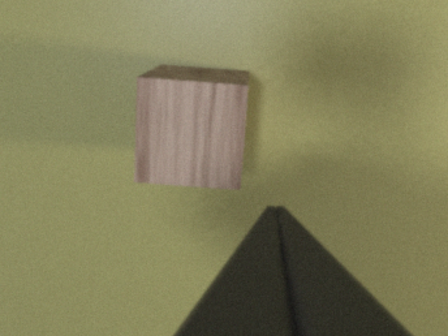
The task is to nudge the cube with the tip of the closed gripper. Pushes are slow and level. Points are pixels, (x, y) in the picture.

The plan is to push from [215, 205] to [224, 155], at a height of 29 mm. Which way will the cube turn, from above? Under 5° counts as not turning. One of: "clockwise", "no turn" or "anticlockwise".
anticlockwise
